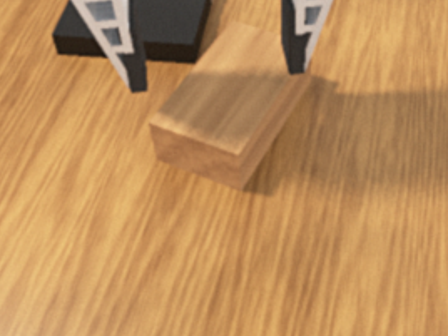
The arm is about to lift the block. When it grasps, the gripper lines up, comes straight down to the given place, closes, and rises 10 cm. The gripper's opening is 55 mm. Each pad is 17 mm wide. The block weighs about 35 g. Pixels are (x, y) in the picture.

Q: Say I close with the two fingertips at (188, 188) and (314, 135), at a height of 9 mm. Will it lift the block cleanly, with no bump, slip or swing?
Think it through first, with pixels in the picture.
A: Way in: clear.
The fingers overlap it by 13 mm from their tips.
They meet a corner or a slope.
That's too steep for friction to hold.
Answer: No.
